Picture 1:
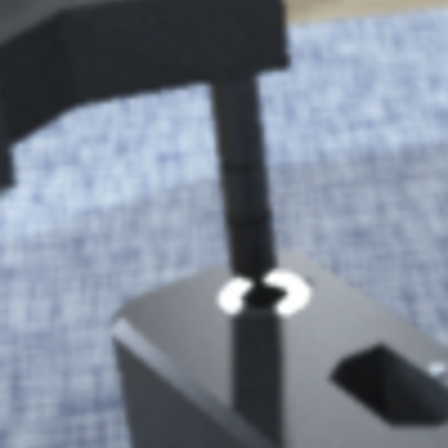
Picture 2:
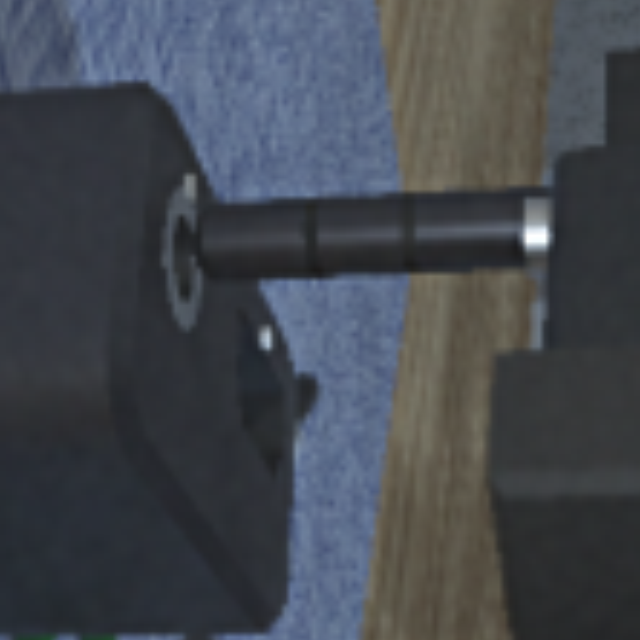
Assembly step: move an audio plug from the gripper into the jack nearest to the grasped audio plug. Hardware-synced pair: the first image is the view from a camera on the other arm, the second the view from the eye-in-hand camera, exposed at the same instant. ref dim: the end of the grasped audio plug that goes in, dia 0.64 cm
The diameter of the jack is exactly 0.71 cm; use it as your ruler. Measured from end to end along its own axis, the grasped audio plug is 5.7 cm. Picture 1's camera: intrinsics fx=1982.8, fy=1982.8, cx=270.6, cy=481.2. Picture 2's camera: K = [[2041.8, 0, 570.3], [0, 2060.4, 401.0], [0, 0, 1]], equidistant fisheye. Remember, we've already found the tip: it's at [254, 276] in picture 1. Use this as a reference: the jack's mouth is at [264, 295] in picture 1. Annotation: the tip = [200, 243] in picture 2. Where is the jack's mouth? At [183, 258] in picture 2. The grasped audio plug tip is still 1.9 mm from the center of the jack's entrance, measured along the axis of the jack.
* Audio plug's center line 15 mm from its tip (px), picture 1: [243, 172]
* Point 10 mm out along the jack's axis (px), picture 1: [257, 227]
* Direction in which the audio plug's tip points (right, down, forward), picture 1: [0.09, 0.82, 0.56]
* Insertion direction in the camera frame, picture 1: [0.09, 0.82, 0.56]
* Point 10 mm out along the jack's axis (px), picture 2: [305, 252]
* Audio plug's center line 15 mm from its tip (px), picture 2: [387, 234]
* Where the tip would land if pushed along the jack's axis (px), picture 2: [176, 244]
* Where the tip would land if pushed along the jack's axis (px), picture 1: [256, 289]
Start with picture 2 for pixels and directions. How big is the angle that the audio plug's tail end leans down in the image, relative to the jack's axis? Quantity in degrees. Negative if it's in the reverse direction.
0
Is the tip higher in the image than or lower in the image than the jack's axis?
Higher
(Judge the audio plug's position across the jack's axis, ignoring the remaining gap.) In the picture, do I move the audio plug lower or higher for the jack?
Move it lower in the picture.
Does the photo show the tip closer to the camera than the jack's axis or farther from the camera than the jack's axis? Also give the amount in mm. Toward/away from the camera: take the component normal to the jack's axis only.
2.0 mm closer
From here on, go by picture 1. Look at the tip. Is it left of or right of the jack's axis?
Left
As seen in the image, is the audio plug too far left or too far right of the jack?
Too far left
